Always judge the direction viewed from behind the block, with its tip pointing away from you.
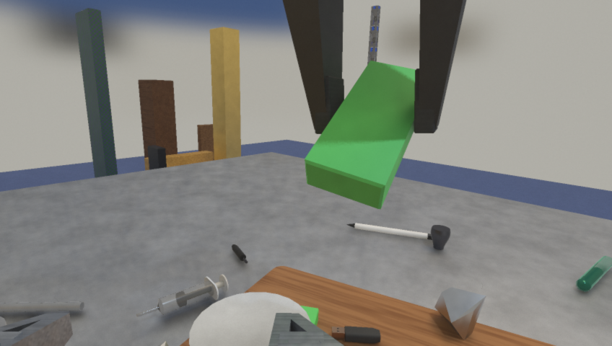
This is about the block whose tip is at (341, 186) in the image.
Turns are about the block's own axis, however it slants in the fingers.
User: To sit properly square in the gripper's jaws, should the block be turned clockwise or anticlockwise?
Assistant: Clockwise

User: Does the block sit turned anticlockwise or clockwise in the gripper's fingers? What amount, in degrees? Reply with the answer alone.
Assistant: 13.3° anticlockwise
